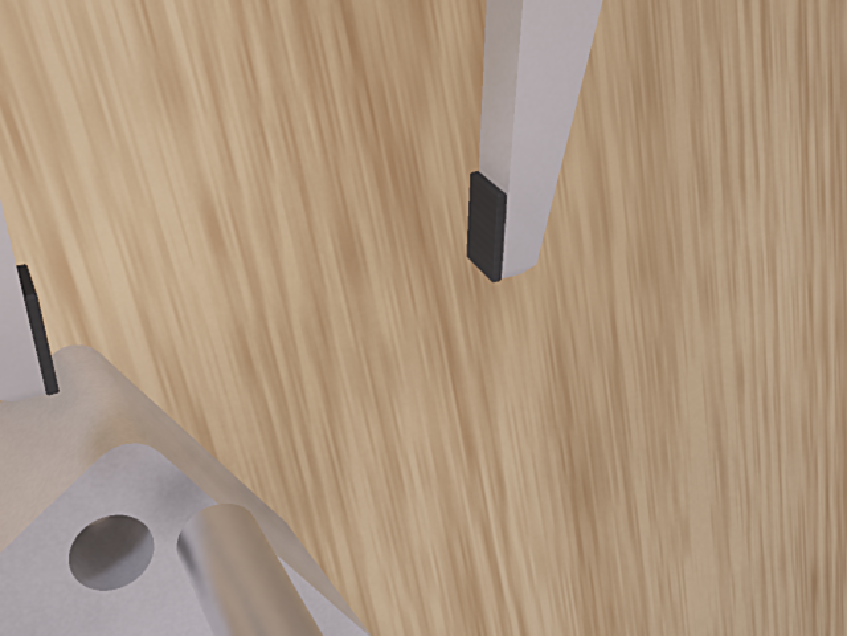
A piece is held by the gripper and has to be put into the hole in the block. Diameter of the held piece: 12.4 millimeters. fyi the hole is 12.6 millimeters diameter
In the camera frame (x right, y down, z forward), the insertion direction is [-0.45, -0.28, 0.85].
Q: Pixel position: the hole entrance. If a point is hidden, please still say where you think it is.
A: [112, 553]
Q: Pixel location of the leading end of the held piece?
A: [215, 535]
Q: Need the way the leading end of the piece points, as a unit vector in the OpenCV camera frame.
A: [-0.44, -0.37, 0.82]
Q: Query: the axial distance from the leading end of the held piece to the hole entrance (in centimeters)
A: 0.7 cm
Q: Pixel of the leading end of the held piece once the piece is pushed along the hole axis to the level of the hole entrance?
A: [202, 513]
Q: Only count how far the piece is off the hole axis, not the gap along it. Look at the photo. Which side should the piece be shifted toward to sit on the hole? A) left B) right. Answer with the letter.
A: A
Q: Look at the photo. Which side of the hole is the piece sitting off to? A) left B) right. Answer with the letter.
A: B
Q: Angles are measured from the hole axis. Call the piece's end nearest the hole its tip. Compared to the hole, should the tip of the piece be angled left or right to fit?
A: Left.
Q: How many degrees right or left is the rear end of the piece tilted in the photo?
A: 2° left.
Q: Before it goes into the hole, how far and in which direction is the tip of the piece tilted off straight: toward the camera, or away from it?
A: 5° toward the camera
